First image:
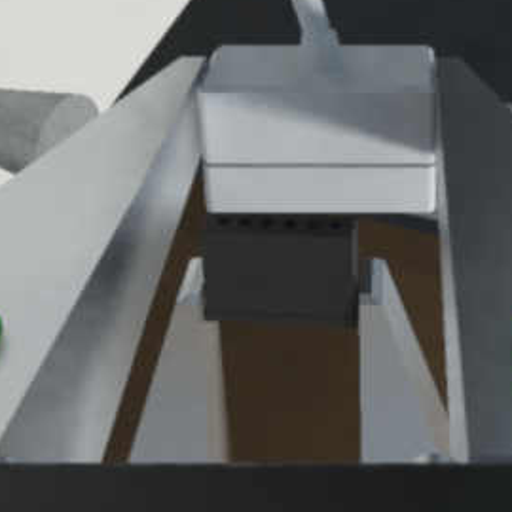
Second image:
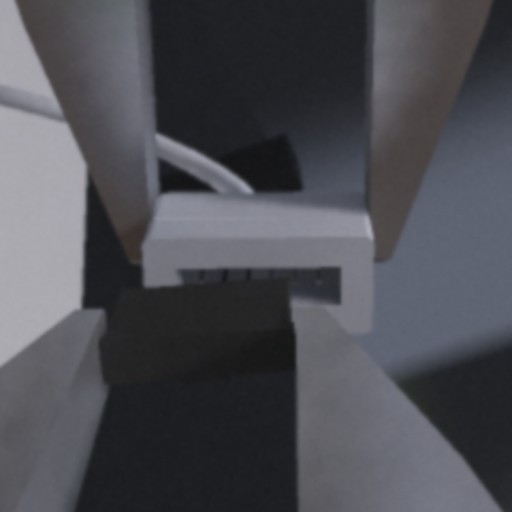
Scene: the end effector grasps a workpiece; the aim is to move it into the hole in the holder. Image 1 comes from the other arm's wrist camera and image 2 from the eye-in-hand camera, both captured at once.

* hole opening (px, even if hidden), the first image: (324, 184)
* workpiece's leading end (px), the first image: (278, 223)
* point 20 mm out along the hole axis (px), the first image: (327, 275)
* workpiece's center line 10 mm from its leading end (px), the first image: (281, 268)
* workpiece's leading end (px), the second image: (207, 300)
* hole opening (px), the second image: (259, 286)
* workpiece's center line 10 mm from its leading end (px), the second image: (203, 327)
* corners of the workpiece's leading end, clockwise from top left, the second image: (121, 288), (289, 276), (292, 312), (126, 324)
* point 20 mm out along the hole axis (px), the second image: (256, 339)
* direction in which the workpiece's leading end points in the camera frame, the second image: [-0.03, -0.33, 0.94]
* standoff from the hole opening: 8 mm
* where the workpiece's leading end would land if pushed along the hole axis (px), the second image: (210, 281)
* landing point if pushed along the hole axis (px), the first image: (277, 187)
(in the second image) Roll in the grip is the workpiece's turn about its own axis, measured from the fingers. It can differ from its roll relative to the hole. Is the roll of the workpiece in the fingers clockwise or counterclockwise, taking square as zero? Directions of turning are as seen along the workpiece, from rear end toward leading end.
counterclockwise
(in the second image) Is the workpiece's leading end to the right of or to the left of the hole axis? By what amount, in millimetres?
9 mm left
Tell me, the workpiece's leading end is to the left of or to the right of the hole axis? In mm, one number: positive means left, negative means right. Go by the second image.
9
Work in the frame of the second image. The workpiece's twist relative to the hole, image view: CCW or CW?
CCW
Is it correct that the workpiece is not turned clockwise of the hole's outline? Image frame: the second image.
Yes
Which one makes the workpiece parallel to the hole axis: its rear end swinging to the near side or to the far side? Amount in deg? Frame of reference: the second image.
0°
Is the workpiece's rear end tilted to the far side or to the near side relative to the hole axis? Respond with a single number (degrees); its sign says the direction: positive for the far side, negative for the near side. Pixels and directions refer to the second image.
0
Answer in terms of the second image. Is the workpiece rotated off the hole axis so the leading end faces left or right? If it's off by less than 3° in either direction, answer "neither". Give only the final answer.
neither
